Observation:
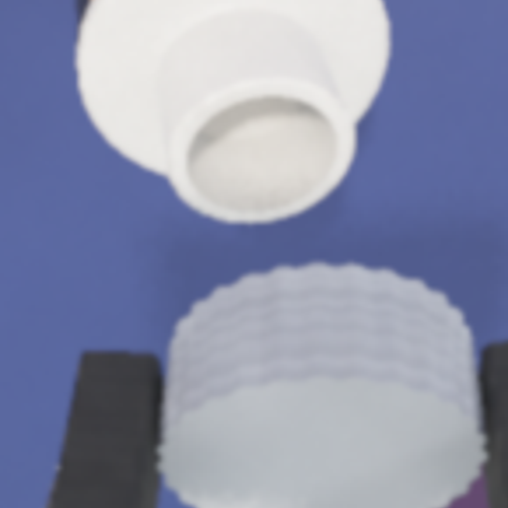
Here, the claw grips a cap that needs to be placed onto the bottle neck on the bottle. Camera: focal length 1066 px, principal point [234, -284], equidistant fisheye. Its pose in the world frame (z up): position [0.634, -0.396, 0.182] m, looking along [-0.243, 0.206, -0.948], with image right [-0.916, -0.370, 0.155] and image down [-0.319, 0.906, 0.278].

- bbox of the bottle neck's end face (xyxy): [171, 84, 351, 220]
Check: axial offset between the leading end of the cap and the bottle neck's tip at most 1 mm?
no
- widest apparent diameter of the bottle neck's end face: 182 px
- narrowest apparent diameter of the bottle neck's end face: 133 px
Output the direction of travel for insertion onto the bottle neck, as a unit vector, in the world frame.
[0.00, 0.00, -1.00]
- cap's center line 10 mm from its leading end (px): [322, 443]
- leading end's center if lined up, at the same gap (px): [325, 370]
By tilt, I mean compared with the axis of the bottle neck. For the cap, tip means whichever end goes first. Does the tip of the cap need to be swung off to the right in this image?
No.
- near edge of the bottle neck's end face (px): [243, 88]
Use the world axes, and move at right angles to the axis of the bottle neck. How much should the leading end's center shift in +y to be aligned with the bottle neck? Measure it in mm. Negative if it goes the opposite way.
2
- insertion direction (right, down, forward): [-0.15, -0.28, 0.95]
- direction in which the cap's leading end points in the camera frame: [0.05, -0.31, 0.95]
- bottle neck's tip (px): [262, 156]
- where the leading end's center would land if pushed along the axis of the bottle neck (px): [258, 145]
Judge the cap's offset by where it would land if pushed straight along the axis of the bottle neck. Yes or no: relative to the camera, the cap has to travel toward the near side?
No
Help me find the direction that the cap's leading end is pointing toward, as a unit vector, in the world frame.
[-0.17, -0.10, -0.98]
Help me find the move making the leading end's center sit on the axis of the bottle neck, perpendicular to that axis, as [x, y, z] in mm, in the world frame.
[-1.2, 1.5, 0.0]
